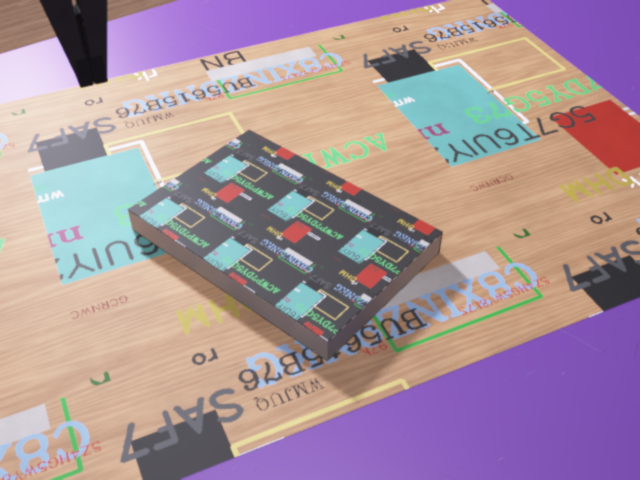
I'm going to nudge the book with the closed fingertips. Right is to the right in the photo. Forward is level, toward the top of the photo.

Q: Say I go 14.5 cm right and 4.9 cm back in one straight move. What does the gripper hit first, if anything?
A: Nothing
